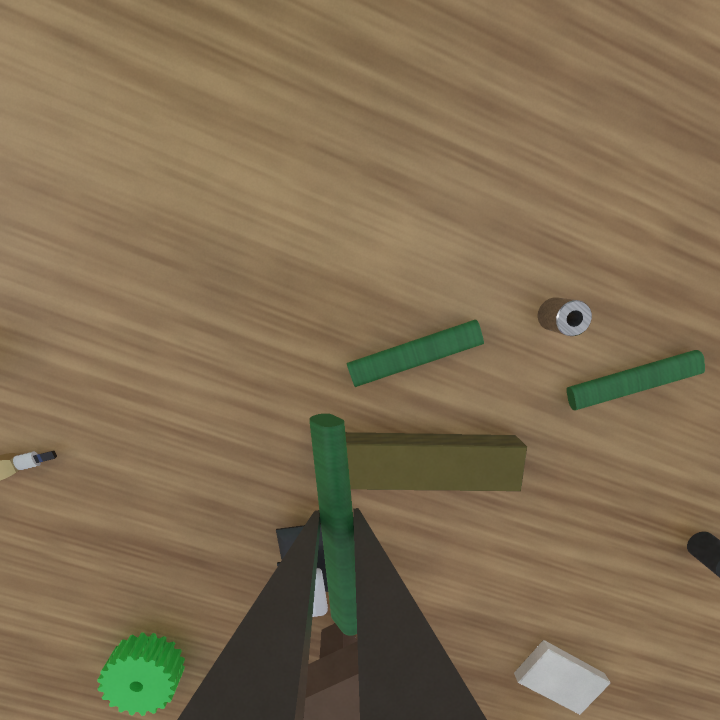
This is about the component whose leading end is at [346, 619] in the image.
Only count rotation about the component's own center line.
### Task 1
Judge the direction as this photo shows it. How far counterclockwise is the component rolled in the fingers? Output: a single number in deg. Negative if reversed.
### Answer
32

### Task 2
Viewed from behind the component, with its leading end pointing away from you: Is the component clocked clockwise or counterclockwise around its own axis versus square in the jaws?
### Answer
counterclockwise
